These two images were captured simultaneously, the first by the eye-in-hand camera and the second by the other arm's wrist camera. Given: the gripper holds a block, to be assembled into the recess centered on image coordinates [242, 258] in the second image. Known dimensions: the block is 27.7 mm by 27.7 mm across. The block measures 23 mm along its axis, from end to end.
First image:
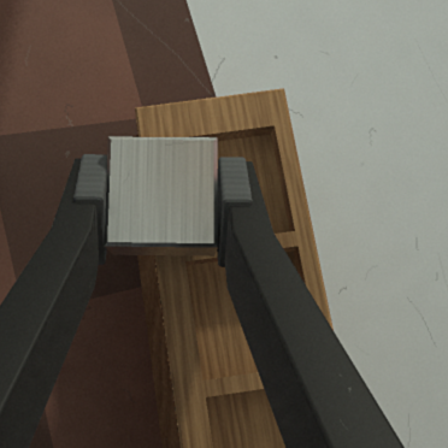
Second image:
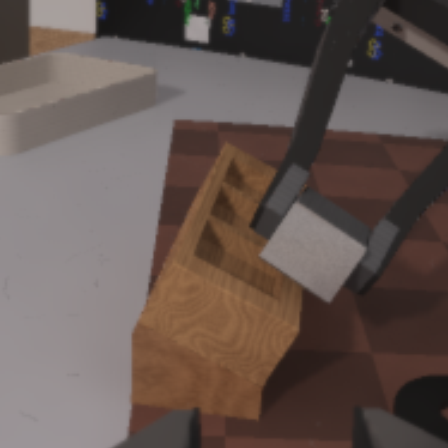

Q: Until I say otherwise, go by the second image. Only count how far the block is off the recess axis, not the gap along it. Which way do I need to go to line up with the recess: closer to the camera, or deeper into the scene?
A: Closer to the camera.

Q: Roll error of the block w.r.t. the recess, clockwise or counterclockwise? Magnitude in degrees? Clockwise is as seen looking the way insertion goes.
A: Clockwise, 9°

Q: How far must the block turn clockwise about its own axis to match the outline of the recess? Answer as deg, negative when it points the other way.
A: -9

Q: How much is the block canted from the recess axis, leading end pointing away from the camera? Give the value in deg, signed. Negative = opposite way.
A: -4

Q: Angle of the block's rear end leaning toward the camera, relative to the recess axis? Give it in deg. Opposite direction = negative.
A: -4

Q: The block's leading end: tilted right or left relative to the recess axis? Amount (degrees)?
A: Left, 2°

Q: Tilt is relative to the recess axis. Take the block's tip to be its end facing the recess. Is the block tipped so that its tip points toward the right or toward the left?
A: Its tip points toward the left.
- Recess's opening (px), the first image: [230, 184]
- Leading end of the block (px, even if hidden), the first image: [165, 205]
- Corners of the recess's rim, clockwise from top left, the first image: [167, 139], [274, 125], [295, 230], [183, 246]
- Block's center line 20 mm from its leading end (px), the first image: [162, 192]
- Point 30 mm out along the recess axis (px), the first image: [239, 152]
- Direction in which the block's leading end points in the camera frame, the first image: [0.04, 0.23, 0.97]
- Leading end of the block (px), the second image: [299, 269]
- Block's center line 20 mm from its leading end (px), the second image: [330, 223]
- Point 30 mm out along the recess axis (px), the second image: [285, 185]
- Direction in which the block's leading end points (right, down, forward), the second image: [-0.51, 0.78, 0.37]
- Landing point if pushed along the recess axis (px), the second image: [292, 279]
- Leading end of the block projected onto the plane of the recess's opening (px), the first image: [165, 209]

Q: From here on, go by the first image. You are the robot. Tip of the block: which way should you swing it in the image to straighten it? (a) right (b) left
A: b

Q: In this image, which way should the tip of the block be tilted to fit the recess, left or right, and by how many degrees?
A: Left, 2 degrees
